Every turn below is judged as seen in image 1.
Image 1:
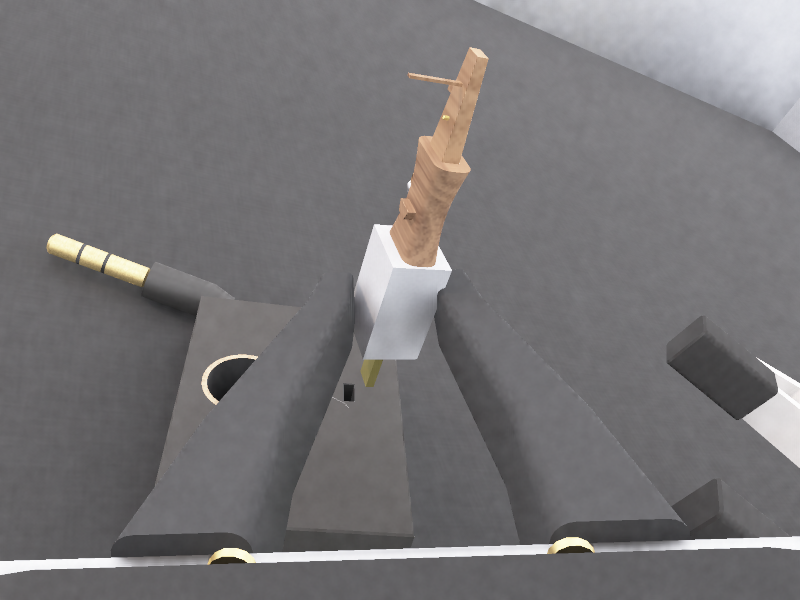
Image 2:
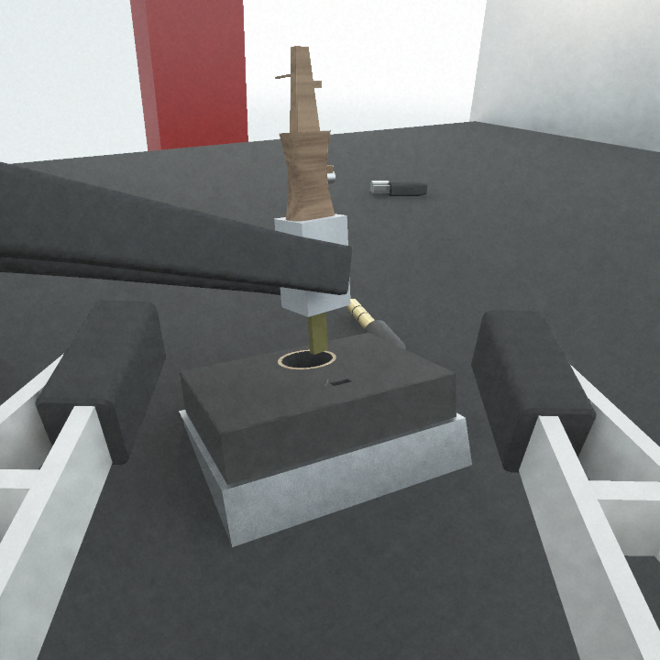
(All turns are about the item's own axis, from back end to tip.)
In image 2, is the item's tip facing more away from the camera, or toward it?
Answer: Away
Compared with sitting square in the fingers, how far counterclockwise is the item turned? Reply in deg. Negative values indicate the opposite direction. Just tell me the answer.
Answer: 15
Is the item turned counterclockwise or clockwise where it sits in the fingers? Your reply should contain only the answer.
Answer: Counterclockwise
